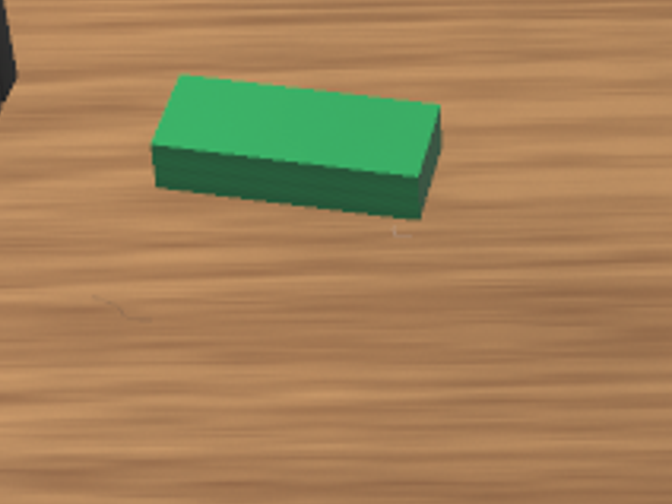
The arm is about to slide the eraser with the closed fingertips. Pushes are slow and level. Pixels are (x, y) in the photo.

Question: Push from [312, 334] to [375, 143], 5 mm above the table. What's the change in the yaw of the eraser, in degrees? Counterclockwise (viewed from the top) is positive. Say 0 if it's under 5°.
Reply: 43

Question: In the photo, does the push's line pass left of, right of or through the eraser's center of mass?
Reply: Right of it

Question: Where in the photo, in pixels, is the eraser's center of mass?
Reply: [297, 146]
